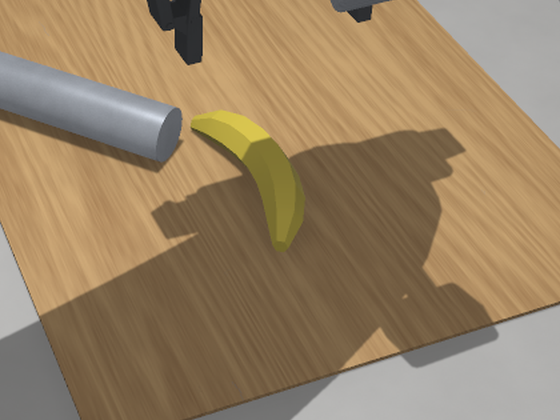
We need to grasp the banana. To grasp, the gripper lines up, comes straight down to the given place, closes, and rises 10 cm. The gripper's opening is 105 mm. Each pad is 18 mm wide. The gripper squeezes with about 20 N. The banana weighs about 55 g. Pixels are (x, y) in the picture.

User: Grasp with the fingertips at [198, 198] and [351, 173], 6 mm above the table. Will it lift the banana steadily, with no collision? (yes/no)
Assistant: yes
